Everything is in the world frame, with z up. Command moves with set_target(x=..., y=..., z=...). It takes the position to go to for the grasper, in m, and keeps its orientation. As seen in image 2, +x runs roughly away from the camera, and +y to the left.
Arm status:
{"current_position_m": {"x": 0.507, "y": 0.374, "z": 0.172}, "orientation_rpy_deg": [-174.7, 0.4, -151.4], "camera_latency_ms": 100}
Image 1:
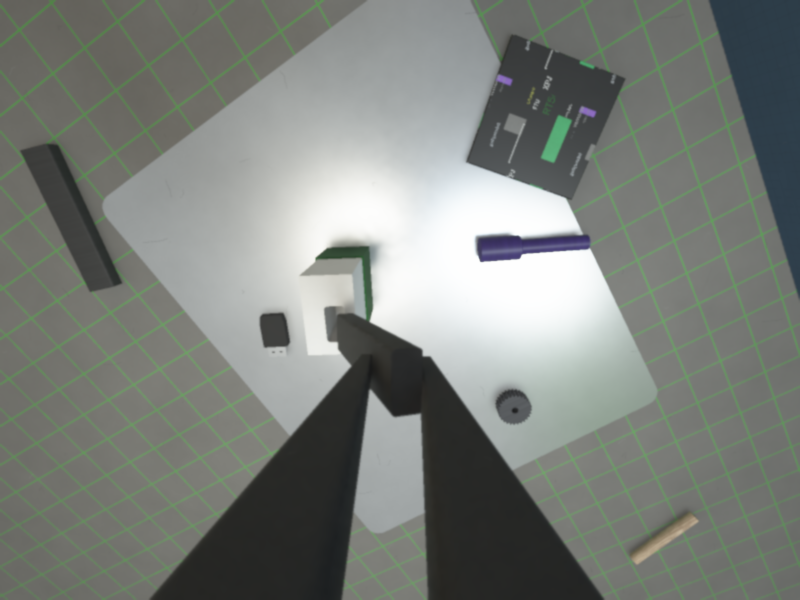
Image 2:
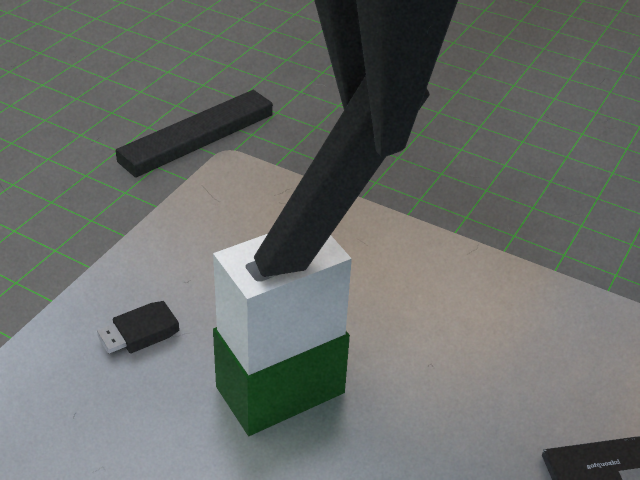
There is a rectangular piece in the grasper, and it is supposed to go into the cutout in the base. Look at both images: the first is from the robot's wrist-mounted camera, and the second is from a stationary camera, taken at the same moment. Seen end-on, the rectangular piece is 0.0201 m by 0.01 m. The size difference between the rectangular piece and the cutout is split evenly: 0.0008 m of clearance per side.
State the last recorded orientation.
[-174.7, 0.4, -151.4]
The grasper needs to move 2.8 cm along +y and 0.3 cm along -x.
set_target(x=0.504, y=0.402, z=0.172)
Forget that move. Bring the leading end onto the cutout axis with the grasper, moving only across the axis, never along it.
set_target(x=0.514, y=0.376, z=0.172)
